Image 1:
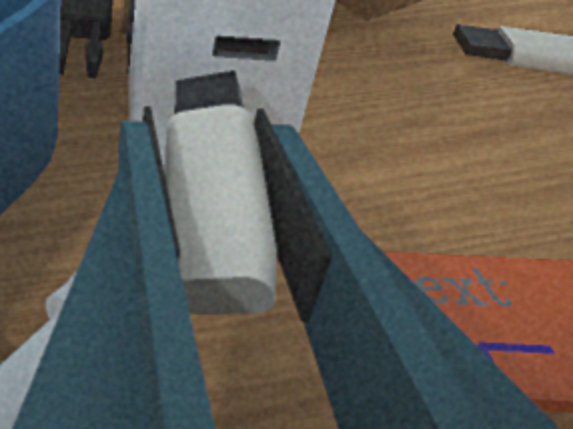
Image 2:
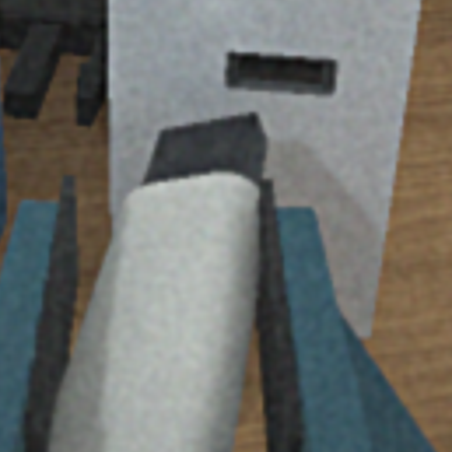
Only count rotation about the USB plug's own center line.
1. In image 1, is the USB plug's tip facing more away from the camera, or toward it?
away
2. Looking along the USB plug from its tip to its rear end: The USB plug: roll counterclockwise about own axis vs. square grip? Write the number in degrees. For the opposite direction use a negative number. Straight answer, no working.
-22.2
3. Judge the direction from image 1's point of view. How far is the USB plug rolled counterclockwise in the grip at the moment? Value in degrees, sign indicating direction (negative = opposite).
22.2
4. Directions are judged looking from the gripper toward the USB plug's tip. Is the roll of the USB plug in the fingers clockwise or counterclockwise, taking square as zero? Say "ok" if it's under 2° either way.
counterclockwise
